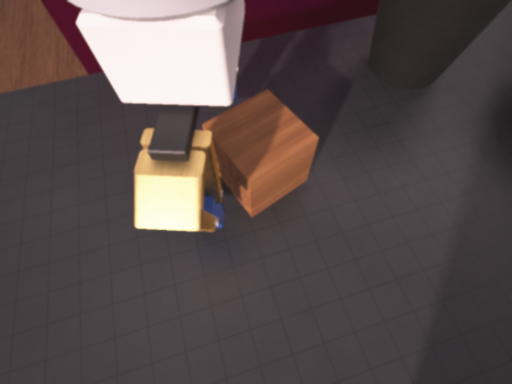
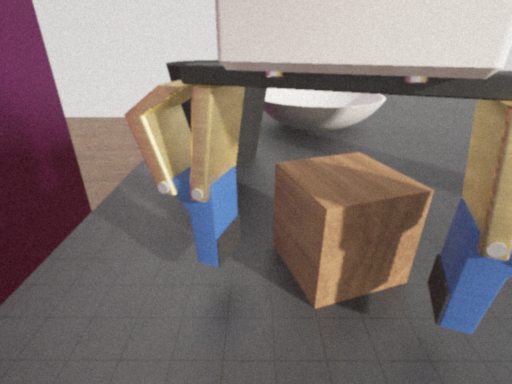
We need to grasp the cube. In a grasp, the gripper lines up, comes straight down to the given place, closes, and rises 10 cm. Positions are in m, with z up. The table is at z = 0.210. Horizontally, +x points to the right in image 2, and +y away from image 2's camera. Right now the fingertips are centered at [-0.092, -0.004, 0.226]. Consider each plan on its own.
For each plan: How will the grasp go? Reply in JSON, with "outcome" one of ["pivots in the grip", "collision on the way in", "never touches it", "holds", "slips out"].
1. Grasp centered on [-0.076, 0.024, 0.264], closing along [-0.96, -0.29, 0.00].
{"outcome": "never touches it"}
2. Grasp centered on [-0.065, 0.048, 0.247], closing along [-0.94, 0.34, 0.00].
{"outcome": "slips out"}
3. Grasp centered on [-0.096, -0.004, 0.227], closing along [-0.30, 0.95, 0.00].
{"outcome": "collision on the way in"}
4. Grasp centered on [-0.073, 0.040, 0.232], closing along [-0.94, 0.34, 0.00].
{"outcome": "slips out"}
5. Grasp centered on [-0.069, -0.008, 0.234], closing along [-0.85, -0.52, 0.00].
{"outcome": "slips out"}
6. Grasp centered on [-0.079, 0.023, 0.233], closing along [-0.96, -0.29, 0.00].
{"outcome": "holds"}
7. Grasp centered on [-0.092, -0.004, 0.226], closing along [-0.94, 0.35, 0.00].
{"outcome": "slips out"}
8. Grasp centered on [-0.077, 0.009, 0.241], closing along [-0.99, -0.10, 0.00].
{"outcome": "holds"}
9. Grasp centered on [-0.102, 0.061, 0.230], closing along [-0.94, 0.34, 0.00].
{"outcome": "collision on the way in"}
